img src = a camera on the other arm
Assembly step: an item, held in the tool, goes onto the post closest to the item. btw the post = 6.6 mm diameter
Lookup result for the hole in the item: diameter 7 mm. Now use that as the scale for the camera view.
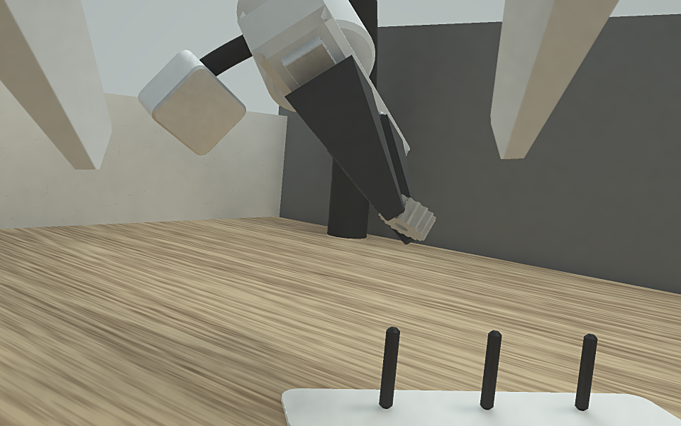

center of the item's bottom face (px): (401, 227)
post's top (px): (393, 327)
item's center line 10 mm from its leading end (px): (411, 209)
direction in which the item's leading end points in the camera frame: [-0.51, 0.84, -0.20]
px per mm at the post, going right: 2.2
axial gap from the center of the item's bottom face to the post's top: 47 mm
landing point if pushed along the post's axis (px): (391, 327)
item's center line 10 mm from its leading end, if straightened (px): (403, 205)
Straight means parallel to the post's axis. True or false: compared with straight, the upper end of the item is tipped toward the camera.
False
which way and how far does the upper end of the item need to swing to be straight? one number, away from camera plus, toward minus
-21°
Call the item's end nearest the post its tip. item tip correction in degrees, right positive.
24
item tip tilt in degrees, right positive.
-24
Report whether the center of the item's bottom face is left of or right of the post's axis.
left
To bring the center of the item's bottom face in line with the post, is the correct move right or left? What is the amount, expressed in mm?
right, 1 mm
